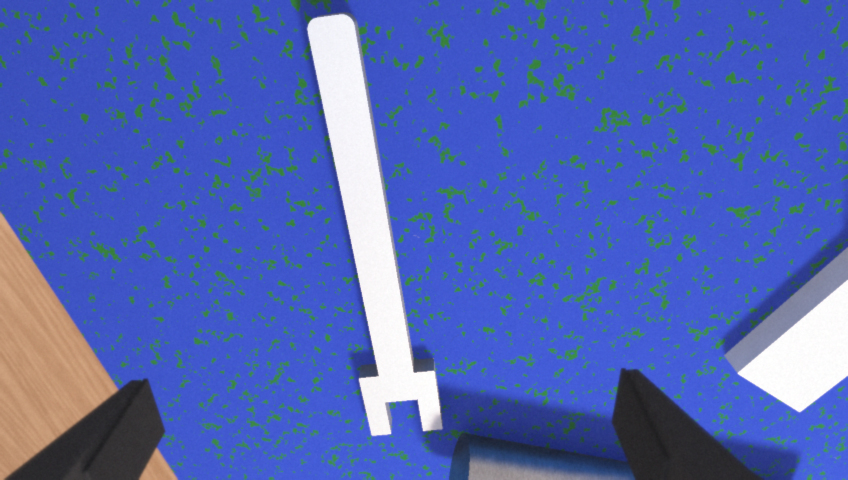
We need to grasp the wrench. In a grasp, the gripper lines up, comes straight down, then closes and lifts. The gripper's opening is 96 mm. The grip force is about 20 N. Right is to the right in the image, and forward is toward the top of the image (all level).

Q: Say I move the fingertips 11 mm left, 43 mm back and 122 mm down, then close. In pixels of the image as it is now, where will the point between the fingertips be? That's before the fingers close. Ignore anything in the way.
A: (381, 276)

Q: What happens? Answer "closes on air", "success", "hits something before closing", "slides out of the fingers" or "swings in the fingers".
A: success

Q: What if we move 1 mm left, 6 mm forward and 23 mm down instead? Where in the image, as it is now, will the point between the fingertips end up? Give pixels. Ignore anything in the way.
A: (387, 314)
